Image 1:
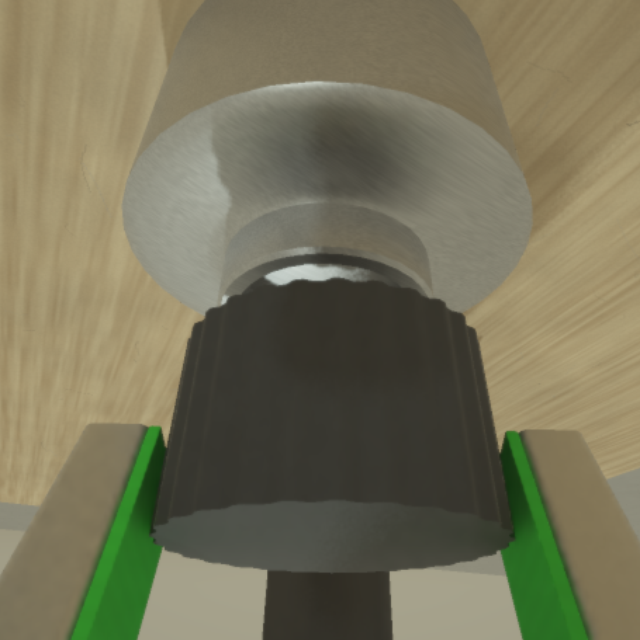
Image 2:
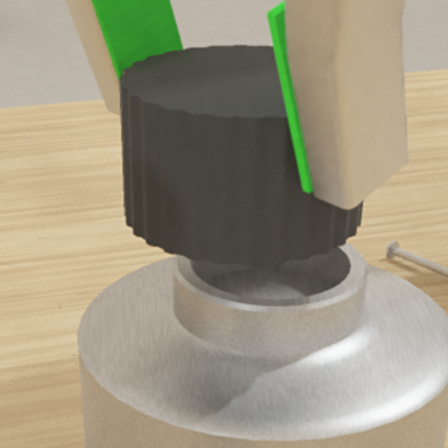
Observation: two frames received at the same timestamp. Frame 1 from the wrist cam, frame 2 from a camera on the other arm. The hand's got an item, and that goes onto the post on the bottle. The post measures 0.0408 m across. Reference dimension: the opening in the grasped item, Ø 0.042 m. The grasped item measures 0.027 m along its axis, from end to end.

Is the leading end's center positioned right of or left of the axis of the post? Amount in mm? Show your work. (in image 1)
Leading end at (333, 358), post at (325, 316)
Gap along the axis ≈ 12.1 mm
Pushed straight on, it lands at (334, 295)
Its miss has a component of 7.8 px right
Scale that way ≈ 5.44 px/mm
Offset = 7.8 / 5.44 = 1.4 mm
Final answer: Right, 1.4 mm

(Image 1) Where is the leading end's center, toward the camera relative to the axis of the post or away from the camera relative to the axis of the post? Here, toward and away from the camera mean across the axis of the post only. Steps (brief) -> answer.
Image 1: leading end at (333, 358), post at (325, 316)
Image 2: leading end at (242, 213), post at (270, 261)
Let g be the gap along the axis, d the offset away from image 1's camera, and s the offset to the right in image 1
s ≈ 1.4 mm
In image 1 it looks 6.8 mm out along the axis: 0.86 g + 0.51 d = 6.8
In image 2 it looks -6.0 mm across the axis (right is positive): 0.71 d - 0.71 s = -6.0
Solving: g = 12.1 mm, d = -7.1 mm
Final answer: Toward
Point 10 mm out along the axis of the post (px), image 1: (324, 365)
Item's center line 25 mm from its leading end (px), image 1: (332, 530)
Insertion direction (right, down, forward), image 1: [0.01, -0.75, 0.66]
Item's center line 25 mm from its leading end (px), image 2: (246, 86)
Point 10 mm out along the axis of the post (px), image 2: (272, 216)
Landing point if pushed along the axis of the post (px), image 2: (240, 268)
